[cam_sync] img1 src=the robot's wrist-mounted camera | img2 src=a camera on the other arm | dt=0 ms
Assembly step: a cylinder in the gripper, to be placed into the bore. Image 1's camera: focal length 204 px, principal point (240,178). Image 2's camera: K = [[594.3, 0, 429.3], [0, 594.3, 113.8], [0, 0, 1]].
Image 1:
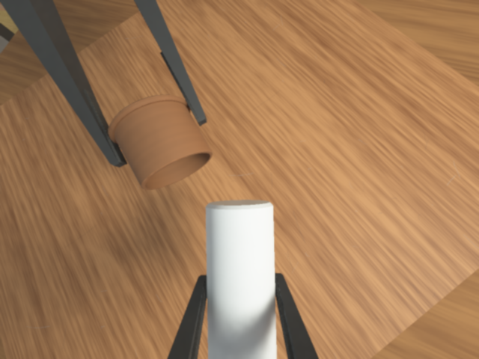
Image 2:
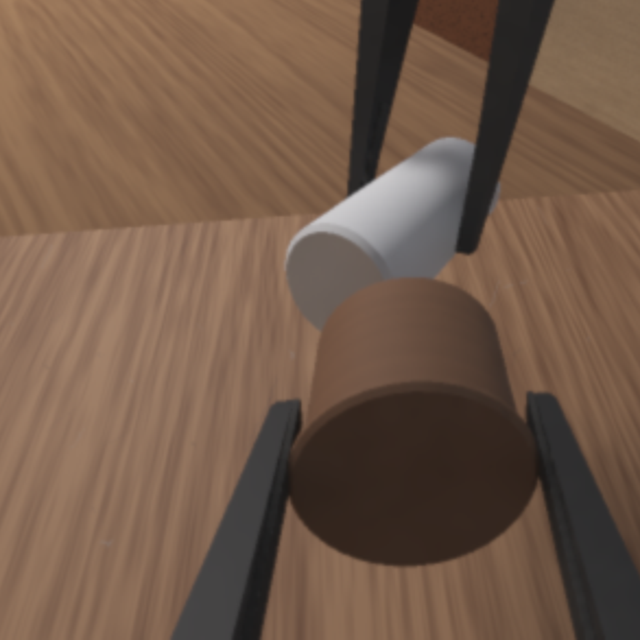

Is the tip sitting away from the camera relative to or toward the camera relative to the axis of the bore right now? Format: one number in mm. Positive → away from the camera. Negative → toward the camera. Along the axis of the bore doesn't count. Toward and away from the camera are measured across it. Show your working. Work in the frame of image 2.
Image 2: tip at (335,288), bore at (409,351)
Image 1: tip at (239,202), bore at (179,171)
Let g be the gap along the axis, d the offset away from image 2's camera, and s the offset to the right in image 2
s ≈ -14.7 mm
In image 2 it looks 13.4 mm out along the axis: 0.67 g - 0.73 d - 0.07 s = 13.4
In image 1 it looks 23.0 mm out along the axis: 0.97 g + 0.25 d + 0.07 s = 23.0
Solving: g = 23.6 mm, d = 4.7 mm
Answer: 4.7

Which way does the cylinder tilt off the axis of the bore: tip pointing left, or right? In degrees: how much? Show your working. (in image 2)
Tip at (335,288)
50 mm back along its center line: (434,201)
If it were straight, that would be at (350,180)
The difference has a component of 84.4 px right
At about 3.47 px/mm, that's 84.4 / 3.47 = 24.3 mm
Its back end leans asin(24.3 / 50) = 29° that way, so its tip points left
Answer: left, 29°

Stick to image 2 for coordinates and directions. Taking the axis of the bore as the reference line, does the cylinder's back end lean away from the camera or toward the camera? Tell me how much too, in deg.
away, 3°
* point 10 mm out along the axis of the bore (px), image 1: (191,192)
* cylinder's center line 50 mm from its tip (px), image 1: (241,320)
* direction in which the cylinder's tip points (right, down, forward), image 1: [-0.02, -1.00, 0.02]
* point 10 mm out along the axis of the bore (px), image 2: (407,313)
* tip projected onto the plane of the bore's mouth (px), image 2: (323,372)
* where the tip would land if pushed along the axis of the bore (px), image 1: (212,155)

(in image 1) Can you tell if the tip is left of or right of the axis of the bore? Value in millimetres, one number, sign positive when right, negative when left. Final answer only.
15.3

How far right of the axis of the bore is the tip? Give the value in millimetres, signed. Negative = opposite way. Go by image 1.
15.3
